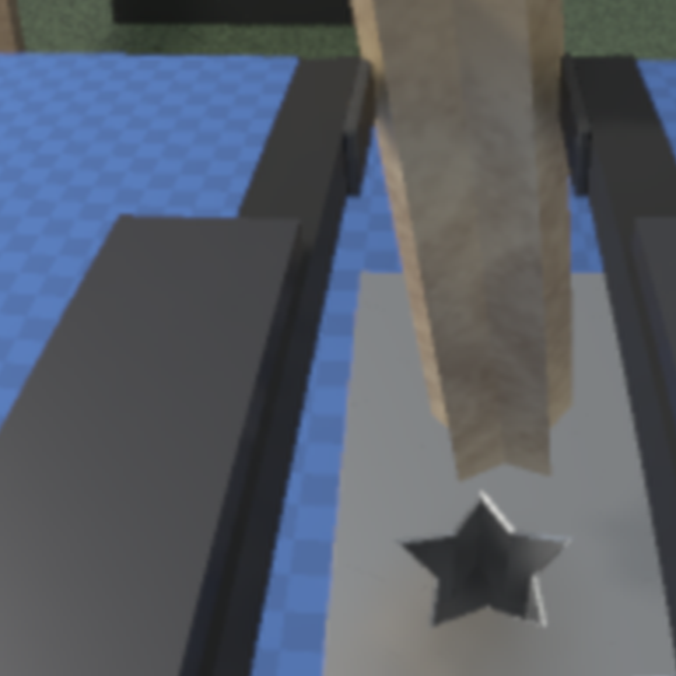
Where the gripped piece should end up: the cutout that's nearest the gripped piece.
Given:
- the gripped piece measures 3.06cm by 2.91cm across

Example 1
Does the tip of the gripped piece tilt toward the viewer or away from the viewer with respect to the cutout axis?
Away
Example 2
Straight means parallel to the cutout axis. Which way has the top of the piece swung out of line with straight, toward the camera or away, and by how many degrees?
Toward the camera, 8.1°
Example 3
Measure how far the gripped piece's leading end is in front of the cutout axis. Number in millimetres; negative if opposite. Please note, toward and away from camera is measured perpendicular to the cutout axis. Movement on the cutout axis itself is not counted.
-14
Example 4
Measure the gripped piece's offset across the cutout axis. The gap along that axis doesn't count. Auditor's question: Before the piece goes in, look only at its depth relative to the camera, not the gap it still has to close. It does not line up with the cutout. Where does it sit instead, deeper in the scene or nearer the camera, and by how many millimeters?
Deeper in the scene, 14 mm
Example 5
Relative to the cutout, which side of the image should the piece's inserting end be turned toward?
Left
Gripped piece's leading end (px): (503, 430)
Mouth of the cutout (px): (485, 564)
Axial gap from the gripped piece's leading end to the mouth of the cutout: 31 mm
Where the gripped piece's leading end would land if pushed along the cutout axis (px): (495, 514)
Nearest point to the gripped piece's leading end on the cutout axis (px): (493, 482)
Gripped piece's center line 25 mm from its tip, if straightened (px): (510, 348)
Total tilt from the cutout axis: 10.2°
